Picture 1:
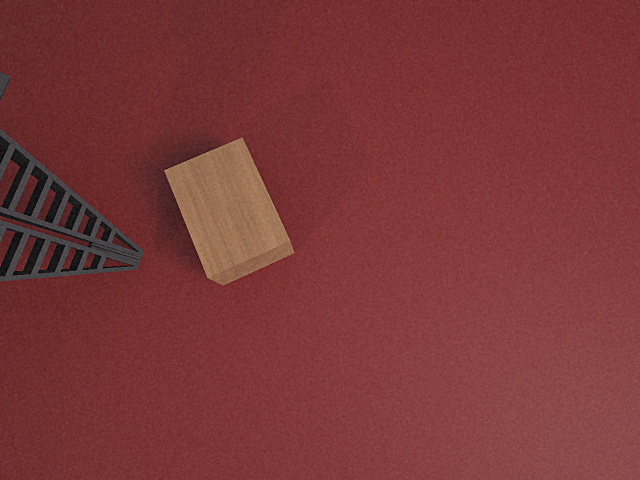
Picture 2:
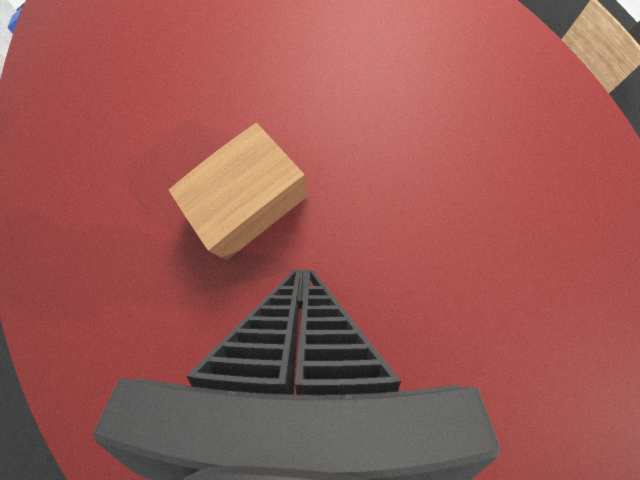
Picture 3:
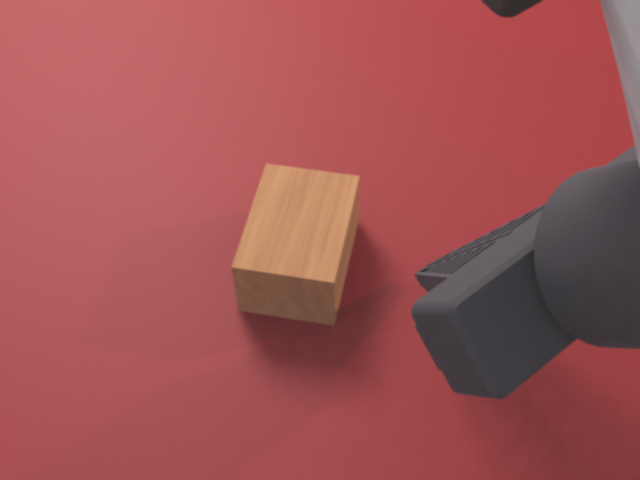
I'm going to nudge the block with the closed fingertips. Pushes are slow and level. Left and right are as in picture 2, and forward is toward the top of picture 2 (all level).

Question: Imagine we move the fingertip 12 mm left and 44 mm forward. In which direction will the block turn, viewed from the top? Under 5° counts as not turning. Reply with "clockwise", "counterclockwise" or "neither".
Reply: counterclockwise
